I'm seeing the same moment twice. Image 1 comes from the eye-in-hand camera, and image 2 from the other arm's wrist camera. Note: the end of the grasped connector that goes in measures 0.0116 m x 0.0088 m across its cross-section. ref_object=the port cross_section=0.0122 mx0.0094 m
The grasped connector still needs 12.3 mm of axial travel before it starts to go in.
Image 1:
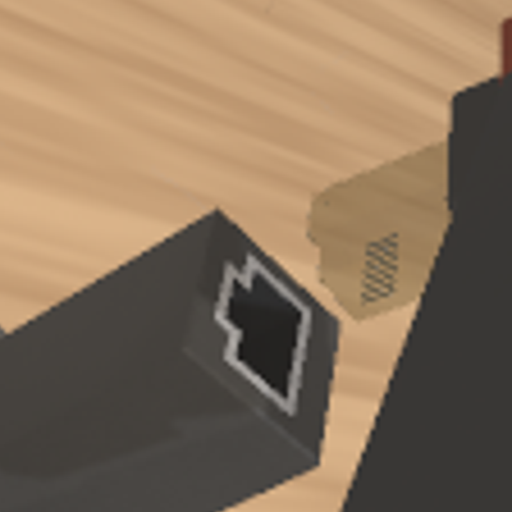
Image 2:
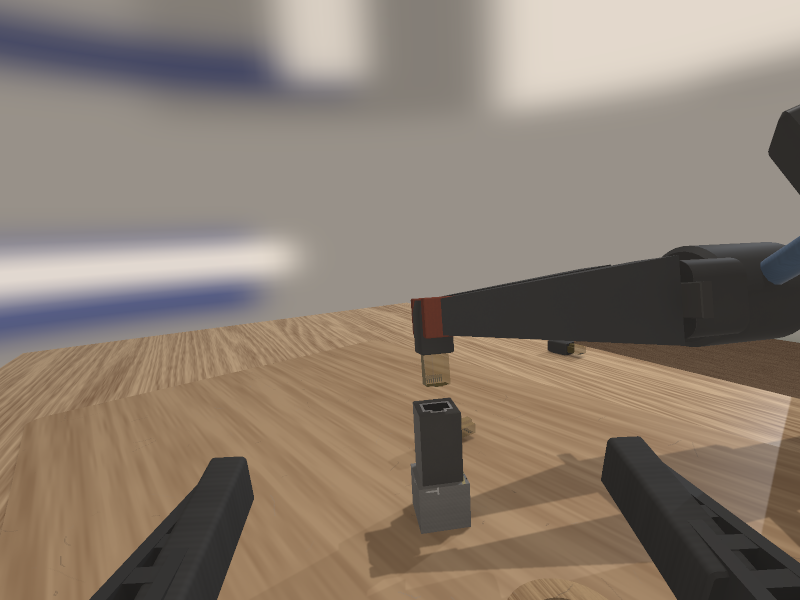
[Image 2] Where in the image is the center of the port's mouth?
(435, 406)
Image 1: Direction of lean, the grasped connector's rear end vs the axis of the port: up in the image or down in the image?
down
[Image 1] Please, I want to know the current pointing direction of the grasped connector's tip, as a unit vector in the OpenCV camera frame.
[-0.88, 0.37, 0.29]
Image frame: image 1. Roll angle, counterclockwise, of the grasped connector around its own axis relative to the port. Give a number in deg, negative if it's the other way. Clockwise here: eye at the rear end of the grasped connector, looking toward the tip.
5
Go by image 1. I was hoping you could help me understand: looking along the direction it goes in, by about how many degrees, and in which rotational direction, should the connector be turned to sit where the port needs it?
5° clockwise
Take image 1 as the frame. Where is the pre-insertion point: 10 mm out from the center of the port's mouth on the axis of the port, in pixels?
(348, 291)
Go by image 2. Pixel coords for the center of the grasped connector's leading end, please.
(436, 384)
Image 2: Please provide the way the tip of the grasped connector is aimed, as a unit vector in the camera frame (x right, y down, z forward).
[0.07, 1.00, 0.00]
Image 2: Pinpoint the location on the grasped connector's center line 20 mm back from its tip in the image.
(433, 341)
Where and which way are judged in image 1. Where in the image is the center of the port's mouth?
(269, 333)
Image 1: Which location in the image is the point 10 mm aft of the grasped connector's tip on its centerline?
(435, 218)
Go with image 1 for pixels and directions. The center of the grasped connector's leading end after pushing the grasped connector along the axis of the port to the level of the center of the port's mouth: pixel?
(242, 308)
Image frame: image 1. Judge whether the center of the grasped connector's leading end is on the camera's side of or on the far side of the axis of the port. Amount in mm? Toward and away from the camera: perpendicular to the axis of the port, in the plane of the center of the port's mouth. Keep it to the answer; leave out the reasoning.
camera's side, 2.1 mm
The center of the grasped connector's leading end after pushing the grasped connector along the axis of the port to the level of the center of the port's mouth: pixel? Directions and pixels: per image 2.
(437, 409)
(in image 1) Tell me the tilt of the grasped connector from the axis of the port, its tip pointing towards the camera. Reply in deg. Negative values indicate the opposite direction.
4
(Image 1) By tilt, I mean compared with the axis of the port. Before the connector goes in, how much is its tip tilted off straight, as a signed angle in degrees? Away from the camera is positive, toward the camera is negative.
-4°
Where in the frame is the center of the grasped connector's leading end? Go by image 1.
(340, 254)
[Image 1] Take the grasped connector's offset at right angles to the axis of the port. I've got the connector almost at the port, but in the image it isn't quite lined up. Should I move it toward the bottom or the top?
bottom
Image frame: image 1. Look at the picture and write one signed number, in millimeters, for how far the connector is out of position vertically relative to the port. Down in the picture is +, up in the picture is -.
-3.4 mm
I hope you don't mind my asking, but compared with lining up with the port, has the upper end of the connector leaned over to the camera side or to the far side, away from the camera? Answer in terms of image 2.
Far side
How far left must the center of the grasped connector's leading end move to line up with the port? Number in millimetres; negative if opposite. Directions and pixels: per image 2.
0.8
